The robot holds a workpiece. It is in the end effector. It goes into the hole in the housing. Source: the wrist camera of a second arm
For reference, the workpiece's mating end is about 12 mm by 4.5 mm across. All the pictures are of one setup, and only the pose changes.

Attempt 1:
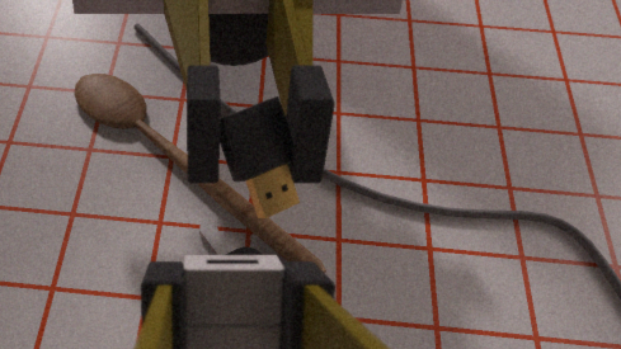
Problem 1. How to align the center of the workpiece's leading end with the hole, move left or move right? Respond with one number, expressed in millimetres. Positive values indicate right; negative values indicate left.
-12
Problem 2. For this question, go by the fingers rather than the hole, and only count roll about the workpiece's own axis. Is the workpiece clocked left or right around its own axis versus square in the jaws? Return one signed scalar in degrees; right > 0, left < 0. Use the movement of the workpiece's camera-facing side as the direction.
23
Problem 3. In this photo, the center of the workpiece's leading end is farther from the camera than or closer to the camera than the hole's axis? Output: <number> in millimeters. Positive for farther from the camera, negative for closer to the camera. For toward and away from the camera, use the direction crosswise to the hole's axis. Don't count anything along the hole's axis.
33
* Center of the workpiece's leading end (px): (279, 210)
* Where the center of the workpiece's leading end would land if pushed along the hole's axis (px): (278, 237)
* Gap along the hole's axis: 8 mm

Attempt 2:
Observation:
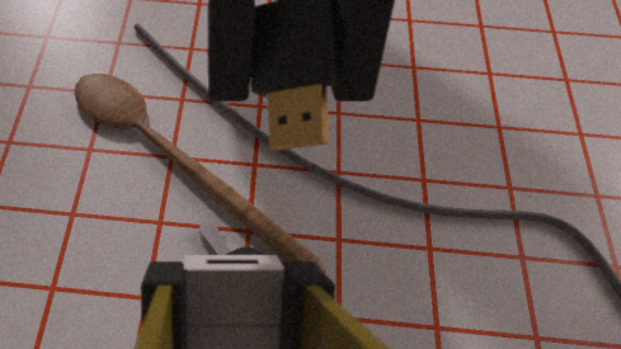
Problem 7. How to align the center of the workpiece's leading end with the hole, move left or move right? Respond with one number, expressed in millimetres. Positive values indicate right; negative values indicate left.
-14
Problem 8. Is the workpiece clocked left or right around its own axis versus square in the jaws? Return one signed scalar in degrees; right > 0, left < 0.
-28
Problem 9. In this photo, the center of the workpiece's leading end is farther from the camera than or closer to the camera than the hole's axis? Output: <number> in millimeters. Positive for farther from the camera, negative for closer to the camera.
-4
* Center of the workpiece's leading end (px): (299, 146)
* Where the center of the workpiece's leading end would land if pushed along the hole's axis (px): (293, 267)
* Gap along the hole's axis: 27 mm

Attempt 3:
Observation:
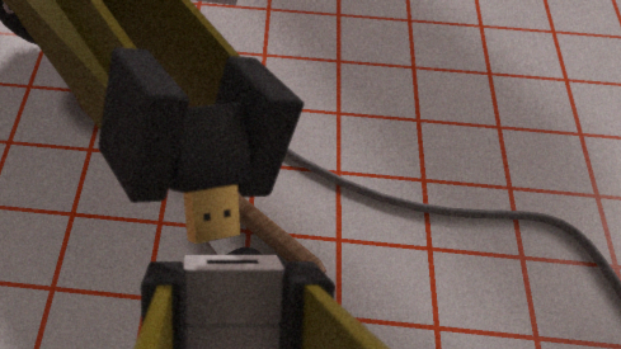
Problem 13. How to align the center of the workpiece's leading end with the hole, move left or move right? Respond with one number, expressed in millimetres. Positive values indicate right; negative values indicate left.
4
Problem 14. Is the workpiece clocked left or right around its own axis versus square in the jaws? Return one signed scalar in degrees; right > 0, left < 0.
0
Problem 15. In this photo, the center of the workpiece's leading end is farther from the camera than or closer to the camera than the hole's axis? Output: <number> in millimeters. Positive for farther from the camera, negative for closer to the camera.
-2
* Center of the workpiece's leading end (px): (214, 238)
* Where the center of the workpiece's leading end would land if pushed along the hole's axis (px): (213, 263)
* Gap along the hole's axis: 6 mm

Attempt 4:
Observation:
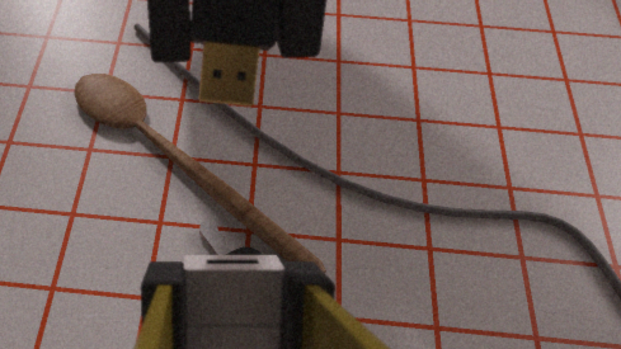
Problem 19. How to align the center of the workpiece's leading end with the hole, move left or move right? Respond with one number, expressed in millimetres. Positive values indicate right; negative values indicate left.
2
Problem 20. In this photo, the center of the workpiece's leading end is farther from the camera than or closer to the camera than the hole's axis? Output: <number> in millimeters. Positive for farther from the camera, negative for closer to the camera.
1
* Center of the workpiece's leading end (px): (225, 103)
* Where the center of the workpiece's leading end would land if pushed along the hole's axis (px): (223, 261)
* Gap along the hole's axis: 36 mm

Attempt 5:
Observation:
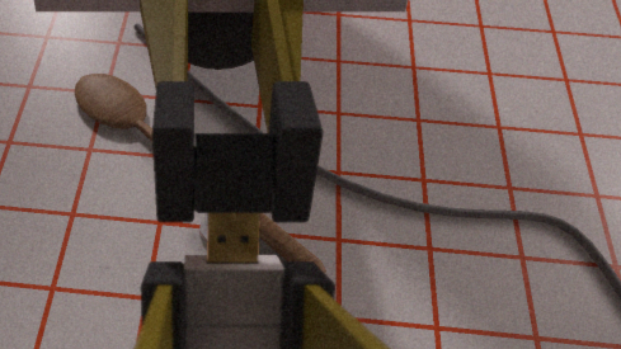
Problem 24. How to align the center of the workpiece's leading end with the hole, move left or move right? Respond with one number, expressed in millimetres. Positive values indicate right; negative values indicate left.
0
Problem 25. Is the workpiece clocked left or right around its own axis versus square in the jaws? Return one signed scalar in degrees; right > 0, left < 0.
0
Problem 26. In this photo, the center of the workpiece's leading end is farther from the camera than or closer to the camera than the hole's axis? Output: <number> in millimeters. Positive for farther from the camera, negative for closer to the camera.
0
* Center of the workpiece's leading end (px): (232, 261)
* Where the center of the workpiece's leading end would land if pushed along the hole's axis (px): (232, 261)
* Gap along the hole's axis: 0 mm
